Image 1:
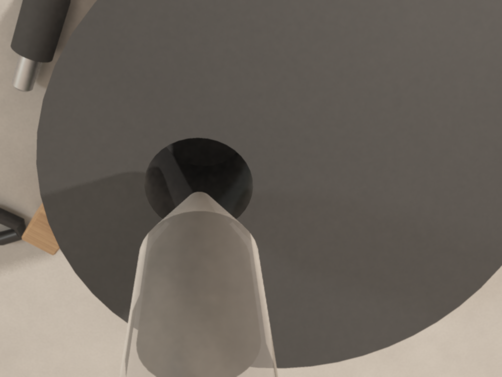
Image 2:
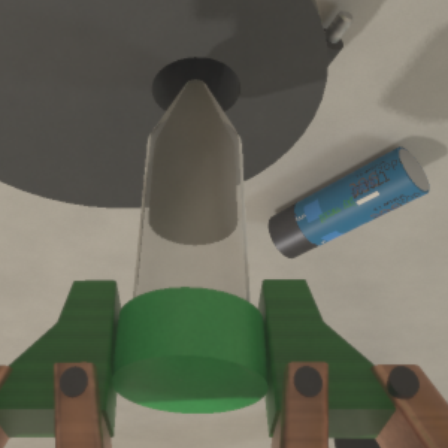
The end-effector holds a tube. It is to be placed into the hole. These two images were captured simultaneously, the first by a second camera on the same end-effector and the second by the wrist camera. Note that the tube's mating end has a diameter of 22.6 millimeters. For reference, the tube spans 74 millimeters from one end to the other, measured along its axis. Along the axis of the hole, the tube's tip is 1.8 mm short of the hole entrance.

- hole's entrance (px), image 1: (199, 187)
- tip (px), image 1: (199, 202)
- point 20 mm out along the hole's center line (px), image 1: (195, 240)
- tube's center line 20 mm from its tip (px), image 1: (199, 259)
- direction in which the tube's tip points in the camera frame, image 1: [-0.09, -0.52, 0.85]
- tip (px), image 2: (195, 87)
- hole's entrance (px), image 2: (196, 89)
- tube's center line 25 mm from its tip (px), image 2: (194, 161)
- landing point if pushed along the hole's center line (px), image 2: (195, 82)
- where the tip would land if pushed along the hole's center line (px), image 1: (199, 198)
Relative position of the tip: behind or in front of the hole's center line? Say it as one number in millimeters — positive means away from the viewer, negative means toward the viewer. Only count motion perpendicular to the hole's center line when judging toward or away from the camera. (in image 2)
-2.9
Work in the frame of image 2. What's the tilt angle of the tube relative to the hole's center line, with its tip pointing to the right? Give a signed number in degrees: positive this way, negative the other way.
2
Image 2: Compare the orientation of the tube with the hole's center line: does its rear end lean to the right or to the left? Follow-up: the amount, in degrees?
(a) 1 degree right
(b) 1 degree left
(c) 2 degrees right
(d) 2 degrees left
d
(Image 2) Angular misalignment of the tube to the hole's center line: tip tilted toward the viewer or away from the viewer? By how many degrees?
1 degree away
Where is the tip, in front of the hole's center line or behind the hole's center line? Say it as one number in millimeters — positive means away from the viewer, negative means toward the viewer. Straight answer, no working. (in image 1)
2.9
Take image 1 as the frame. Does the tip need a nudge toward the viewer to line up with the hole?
yes
